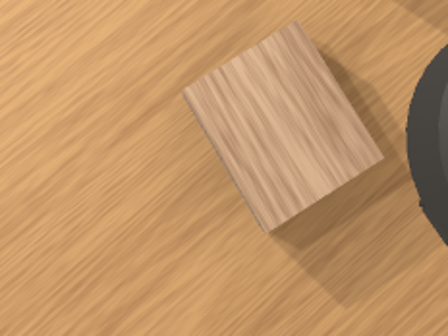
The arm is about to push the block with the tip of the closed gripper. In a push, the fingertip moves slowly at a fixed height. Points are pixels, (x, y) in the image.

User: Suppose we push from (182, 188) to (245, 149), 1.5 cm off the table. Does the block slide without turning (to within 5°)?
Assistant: Yes.
